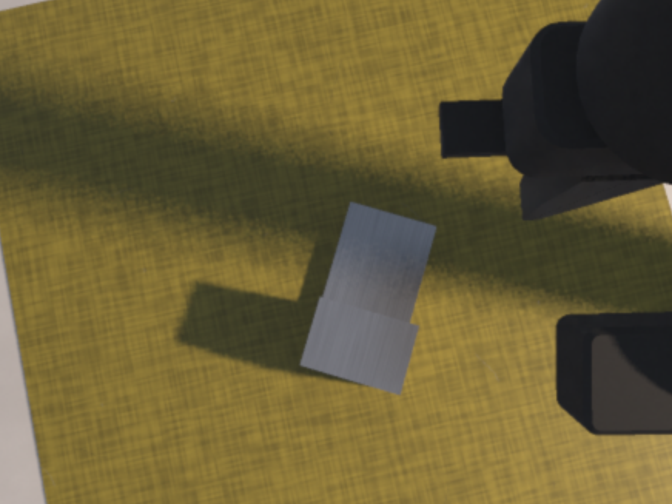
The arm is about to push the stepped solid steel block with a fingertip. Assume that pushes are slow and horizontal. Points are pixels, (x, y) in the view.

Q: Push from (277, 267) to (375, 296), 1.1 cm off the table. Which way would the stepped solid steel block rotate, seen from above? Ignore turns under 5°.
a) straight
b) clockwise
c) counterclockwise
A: b
